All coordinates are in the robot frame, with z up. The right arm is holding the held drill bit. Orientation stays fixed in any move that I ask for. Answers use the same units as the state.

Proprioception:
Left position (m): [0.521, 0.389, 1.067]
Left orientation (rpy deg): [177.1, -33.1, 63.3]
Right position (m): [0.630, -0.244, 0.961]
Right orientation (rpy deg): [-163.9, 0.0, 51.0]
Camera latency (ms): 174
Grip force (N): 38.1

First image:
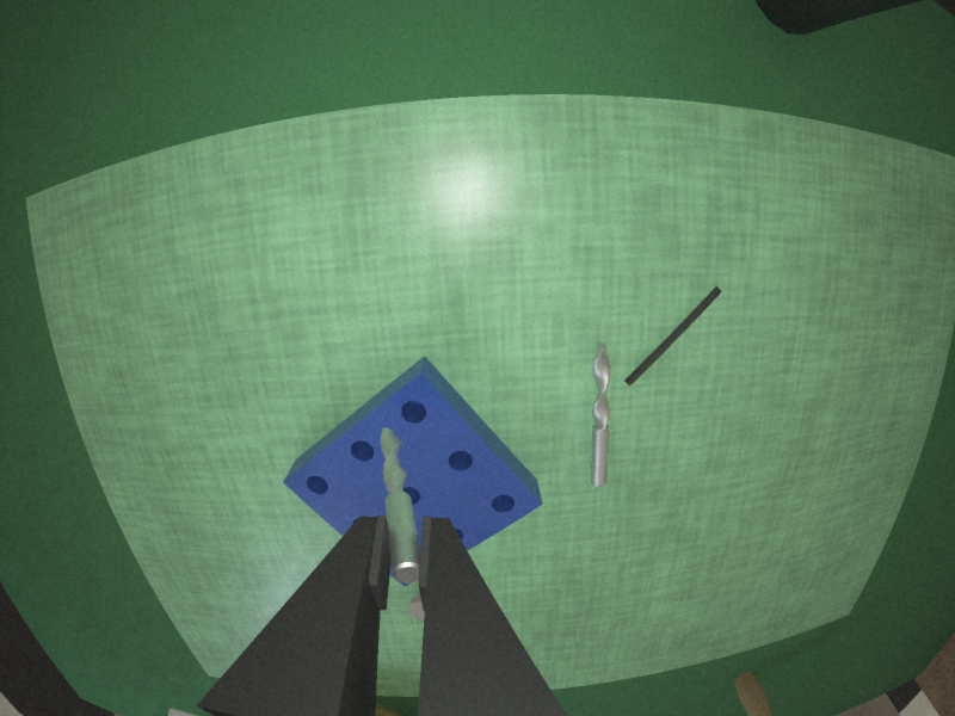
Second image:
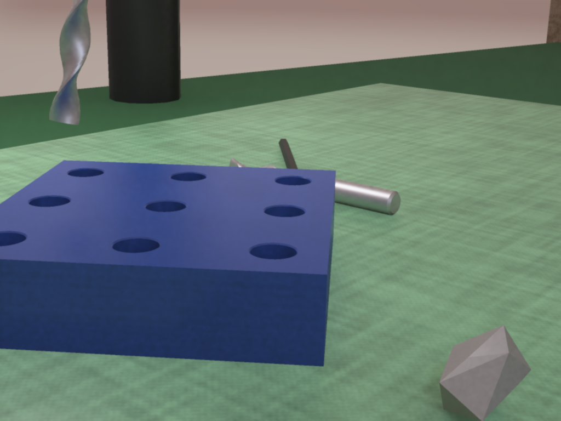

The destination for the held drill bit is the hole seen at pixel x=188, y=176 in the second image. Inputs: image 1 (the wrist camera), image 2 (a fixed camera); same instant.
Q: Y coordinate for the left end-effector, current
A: 0.389
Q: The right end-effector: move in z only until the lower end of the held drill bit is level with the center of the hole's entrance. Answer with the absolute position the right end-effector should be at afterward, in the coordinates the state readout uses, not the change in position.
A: [0.630, -0.244, 0.946]
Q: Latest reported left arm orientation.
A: [177.1, -33.1, 63.3]
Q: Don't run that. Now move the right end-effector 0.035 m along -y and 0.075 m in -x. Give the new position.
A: [0.555, -0.279, 0.961]
